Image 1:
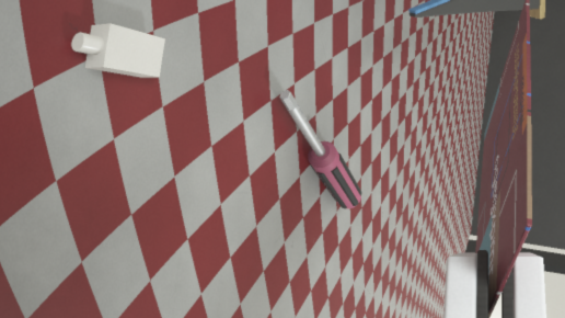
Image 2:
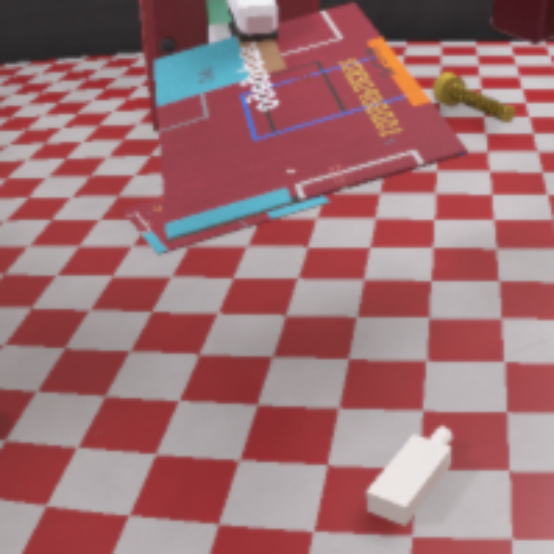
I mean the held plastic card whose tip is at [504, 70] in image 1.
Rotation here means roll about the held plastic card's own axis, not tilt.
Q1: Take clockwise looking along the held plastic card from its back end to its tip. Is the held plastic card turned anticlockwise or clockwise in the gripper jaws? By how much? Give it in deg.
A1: clockwise, 13°

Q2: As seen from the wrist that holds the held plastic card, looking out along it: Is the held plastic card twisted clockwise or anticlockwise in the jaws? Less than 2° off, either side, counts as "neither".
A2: clockwise
